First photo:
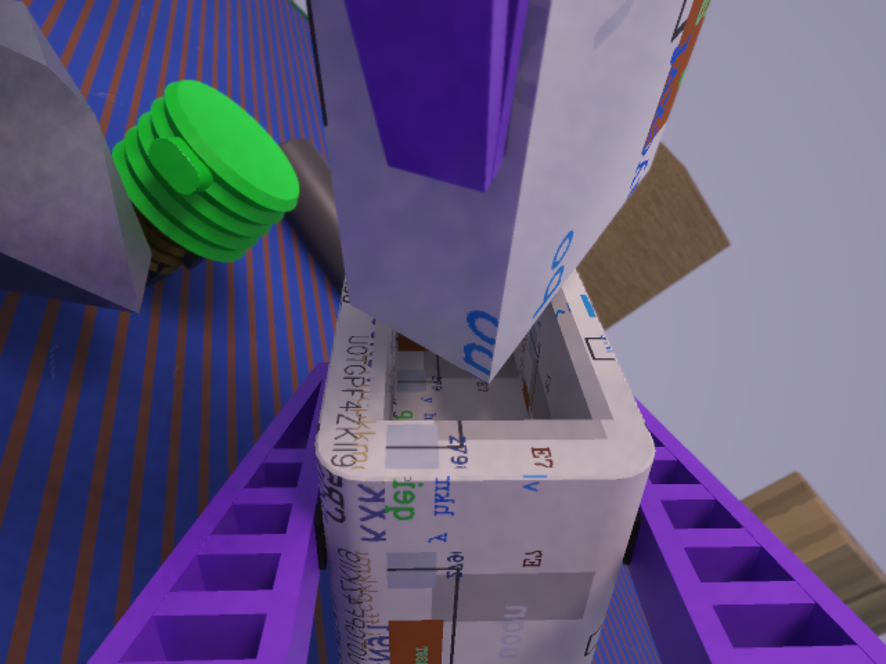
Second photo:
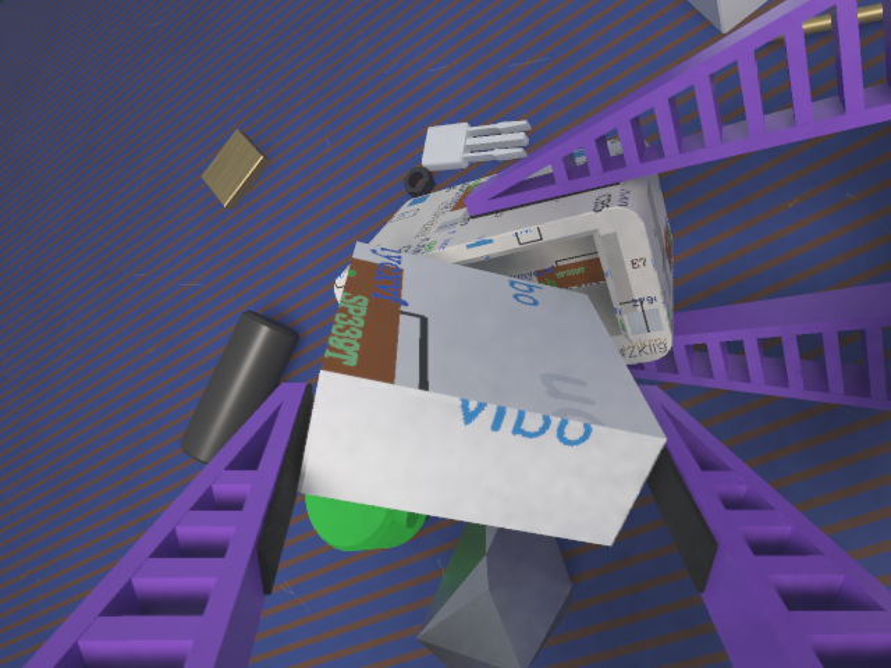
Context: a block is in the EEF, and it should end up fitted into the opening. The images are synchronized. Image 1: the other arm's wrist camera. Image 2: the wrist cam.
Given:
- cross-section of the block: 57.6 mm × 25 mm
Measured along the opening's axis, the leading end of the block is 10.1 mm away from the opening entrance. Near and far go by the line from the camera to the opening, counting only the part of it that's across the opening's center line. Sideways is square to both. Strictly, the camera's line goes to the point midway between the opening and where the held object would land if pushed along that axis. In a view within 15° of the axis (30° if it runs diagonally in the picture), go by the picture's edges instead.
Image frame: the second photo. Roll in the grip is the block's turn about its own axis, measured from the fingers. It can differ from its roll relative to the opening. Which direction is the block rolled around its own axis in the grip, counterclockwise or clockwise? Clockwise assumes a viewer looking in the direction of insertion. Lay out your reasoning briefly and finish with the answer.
Across its leading end, its midline runs from [350, 288] to [566, 335]
Square in the fingers, that would run from [348, 311] to [572, 313]
So it's rolled about 13° clockwise
Answer: clockwise

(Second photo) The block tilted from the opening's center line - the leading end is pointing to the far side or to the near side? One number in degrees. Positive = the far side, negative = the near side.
13

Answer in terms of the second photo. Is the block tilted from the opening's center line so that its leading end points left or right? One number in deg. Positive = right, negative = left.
-15

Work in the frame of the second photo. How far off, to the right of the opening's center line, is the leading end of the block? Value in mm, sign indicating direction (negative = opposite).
-7.1

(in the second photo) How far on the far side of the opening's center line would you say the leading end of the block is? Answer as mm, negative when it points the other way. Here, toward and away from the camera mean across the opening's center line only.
-2.8

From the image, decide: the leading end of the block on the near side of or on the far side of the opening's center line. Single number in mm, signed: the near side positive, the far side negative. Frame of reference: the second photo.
2.8

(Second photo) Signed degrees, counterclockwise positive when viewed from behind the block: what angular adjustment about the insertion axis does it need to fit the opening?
+36

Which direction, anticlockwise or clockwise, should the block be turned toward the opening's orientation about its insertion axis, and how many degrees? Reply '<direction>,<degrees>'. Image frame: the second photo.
anticlockwise,36
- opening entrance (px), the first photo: [472, 294]
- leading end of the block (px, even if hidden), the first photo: [514, 233]
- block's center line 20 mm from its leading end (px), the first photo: [530, 134]
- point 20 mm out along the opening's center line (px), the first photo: [479, 184]
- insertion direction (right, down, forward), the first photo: [-0.03, 0.83, 0.56]
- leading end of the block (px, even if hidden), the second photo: [461, 312]
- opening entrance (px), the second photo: [491, 312]
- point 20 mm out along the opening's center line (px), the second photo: [472, 355]
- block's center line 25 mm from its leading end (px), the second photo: [467, 363]
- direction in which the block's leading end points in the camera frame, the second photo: [-0.03, -0.47, 0.88]
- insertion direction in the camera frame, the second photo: [0.29, -0.54, 0.79]
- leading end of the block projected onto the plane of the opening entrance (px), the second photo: [471, 293]
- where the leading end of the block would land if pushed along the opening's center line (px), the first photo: [508, 284]
